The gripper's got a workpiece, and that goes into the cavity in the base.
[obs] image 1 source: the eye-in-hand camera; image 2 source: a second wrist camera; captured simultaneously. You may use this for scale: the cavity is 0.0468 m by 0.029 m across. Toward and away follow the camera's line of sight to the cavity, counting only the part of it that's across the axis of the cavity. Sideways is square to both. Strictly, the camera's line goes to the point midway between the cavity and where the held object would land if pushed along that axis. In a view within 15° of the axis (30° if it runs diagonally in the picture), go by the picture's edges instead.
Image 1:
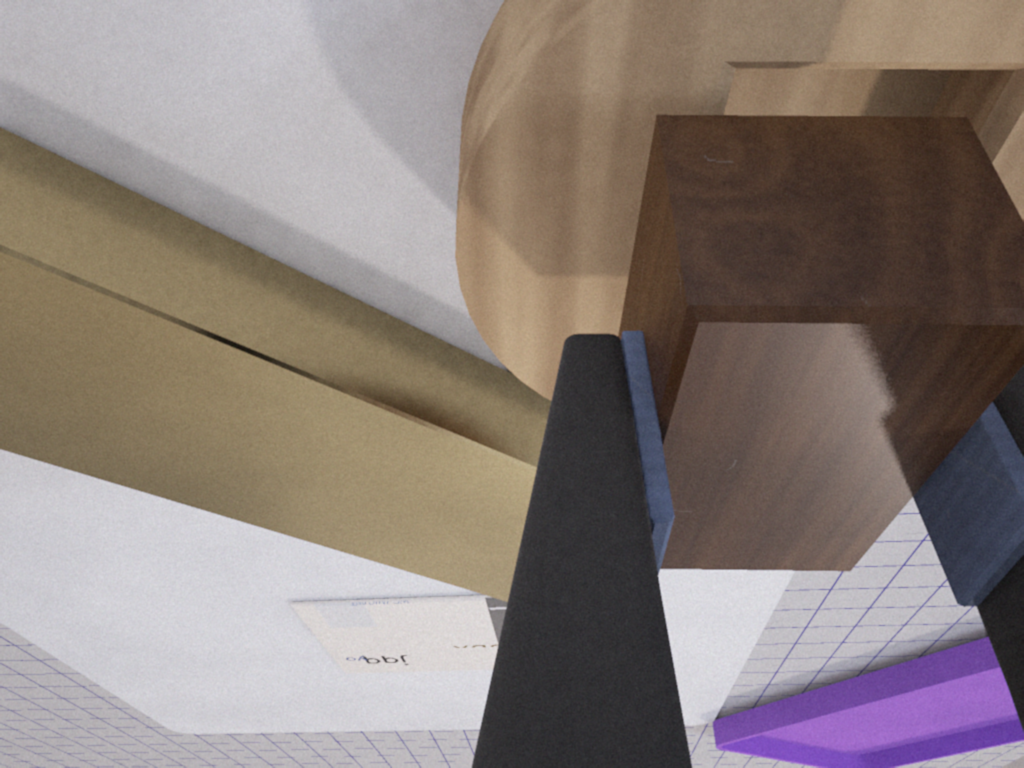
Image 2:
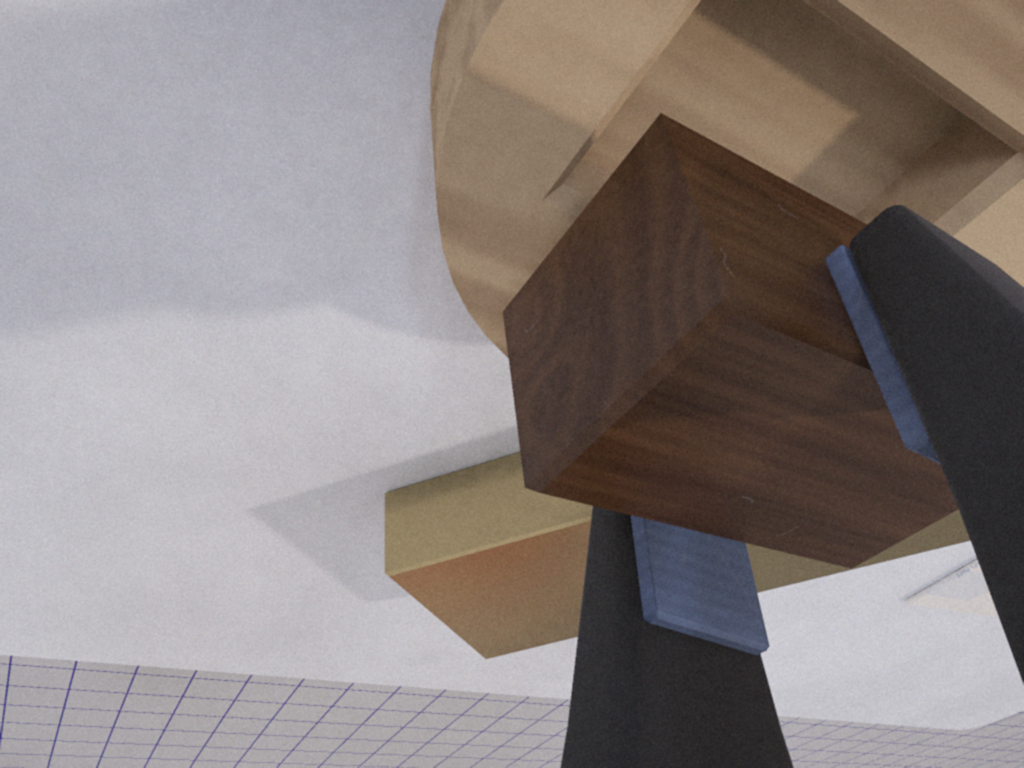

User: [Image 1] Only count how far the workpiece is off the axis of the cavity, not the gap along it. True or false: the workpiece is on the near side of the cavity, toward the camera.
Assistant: True
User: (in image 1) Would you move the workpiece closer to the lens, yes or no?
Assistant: No
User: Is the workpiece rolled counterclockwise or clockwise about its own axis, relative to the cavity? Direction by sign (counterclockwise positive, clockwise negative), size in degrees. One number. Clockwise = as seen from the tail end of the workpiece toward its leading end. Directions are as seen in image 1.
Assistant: 0
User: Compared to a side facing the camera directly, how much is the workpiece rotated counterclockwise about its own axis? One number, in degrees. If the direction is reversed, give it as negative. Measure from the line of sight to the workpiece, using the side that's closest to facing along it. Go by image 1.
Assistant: -22
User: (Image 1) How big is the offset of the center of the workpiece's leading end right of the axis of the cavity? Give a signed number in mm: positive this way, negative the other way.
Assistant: -8
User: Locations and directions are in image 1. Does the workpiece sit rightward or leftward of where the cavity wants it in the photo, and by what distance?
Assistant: Leftward, 8 mm
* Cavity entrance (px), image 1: (810,248)
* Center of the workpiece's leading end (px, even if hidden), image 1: (748,285)
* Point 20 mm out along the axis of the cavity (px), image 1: (850,374)
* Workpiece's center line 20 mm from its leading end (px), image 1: (782,432)
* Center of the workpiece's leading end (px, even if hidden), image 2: (735,288)
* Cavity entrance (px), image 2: (799,178)
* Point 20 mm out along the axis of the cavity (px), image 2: (864,297)
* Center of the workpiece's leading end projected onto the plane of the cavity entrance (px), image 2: (711,230)
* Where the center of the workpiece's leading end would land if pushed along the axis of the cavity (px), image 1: (733,222)
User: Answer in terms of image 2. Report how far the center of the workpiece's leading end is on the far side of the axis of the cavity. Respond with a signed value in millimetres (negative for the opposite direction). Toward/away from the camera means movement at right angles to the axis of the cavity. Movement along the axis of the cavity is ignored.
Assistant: 1
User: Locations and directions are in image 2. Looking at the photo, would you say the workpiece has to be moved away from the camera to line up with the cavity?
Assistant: No
